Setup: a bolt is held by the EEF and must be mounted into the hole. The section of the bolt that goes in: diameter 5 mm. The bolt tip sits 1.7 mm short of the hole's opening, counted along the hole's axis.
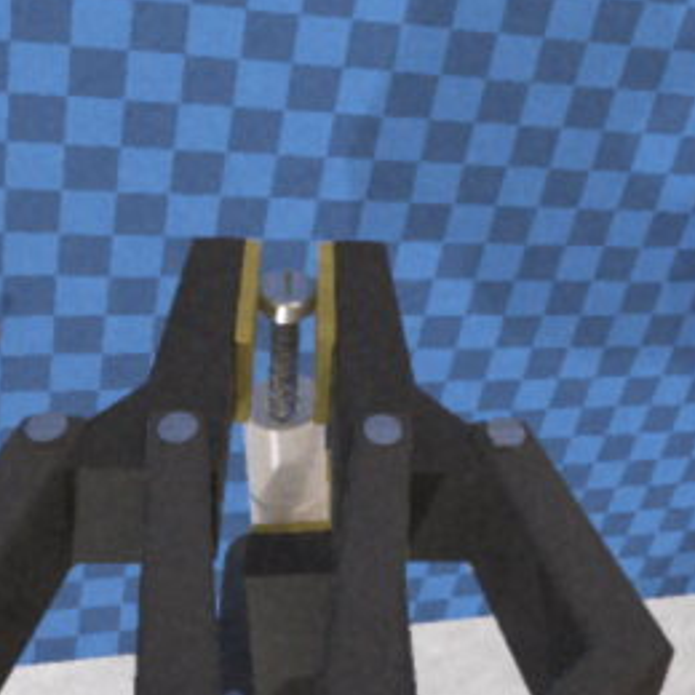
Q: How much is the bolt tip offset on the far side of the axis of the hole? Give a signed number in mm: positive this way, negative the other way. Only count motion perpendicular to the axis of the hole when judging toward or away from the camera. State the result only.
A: -5.4
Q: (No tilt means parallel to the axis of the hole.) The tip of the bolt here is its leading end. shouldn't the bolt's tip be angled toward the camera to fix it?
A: yes
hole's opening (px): [282, 399]
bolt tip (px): [281, 413]
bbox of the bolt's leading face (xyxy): [267, 403, 295, 424]
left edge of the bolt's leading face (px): [267, 414]
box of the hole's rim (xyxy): [265, 388, 299, 411]
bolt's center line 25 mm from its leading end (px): [287, 298]
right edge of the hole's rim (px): [299, 397]
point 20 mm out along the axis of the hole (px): [276, 306]
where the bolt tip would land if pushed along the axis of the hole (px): [282, 421]
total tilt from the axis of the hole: 6°
